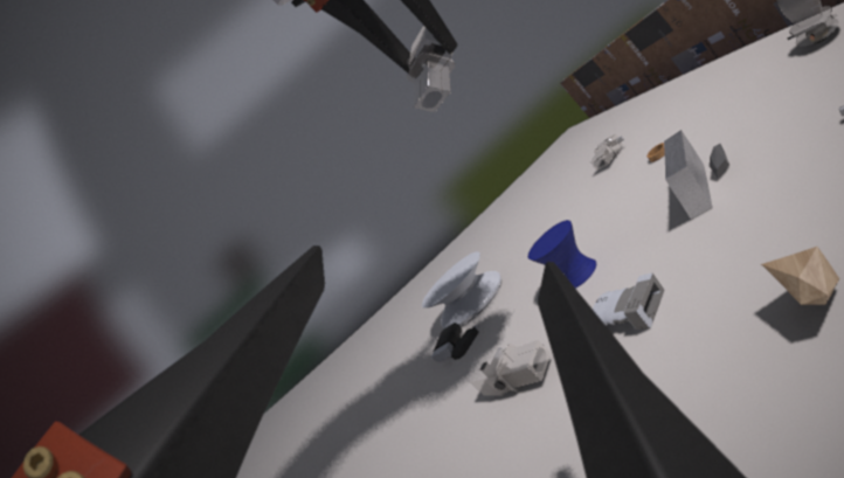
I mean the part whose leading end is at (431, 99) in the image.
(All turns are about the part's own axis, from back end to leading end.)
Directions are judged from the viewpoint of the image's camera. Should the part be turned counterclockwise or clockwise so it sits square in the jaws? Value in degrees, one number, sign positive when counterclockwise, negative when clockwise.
-20
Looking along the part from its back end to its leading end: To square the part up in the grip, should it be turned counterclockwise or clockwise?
Counterclockwise
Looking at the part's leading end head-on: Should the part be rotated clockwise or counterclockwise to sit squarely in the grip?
Clockwise
